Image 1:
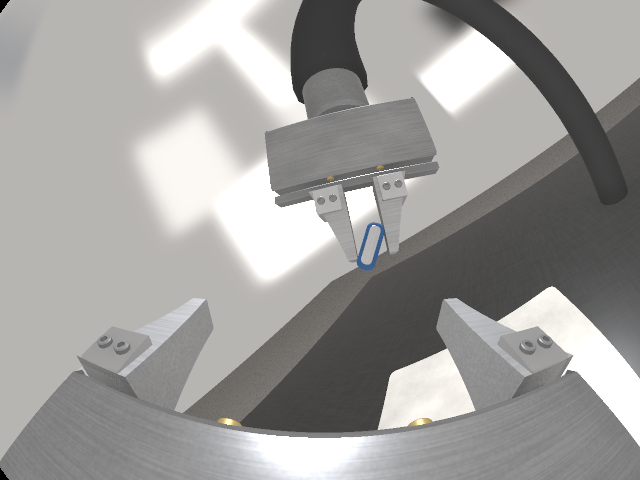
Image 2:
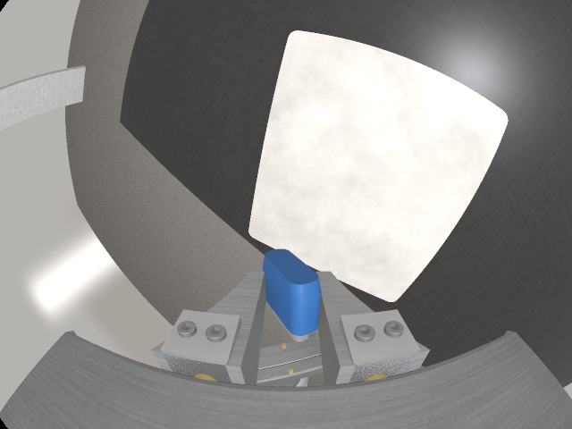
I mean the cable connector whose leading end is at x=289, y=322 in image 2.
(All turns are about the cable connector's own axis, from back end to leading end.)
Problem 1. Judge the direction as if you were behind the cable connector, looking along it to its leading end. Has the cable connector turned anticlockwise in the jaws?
Yes

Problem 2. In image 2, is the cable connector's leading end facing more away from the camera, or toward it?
Away

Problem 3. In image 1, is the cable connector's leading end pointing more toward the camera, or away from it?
Toward

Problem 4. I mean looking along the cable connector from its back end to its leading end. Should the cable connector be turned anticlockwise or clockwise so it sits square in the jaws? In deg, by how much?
Clockwise, 28°

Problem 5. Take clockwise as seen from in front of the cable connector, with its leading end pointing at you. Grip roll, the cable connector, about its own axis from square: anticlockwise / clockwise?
Clockwise

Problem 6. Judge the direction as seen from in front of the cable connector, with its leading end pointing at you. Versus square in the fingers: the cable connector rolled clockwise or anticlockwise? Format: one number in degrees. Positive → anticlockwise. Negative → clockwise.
-28
